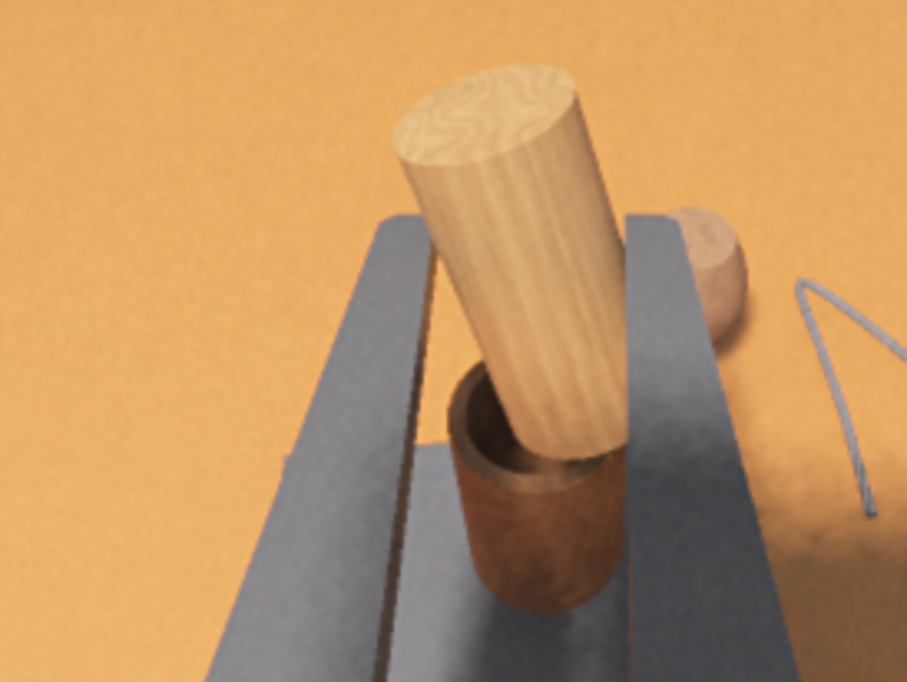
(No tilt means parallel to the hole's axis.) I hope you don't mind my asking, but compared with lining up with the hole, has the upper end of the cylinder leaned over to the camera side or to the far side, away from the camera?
Far side

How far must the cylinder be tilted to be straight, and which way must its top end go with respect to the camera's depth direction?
14 degrees, top end toward the camera

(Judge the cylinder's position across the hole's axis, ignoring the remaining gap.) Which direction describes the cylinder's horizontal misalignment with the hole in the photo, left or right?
Right

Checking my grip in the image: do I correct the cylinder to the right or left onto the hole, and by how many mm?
Left, 7.0 mm

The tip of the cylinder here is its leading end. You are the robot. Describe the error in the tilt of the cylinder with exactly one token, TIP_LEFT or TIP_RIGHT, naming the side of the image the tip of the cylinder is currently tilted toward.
TIP_RIGHT

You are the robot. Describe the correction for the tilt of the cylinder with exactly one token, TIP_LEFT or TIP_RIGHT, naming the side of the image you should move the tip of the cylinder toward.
TIP_LEFT

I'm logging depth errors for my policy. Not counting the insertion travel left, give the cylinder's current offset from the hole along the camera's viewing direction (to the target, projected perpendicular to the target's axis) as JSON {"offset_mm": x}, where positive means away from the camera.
{"offset_mm": -9.4}

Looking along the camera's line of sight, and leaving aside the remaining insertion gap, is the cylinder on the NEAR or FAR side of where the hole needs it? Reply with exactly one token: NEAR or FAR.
NEAR
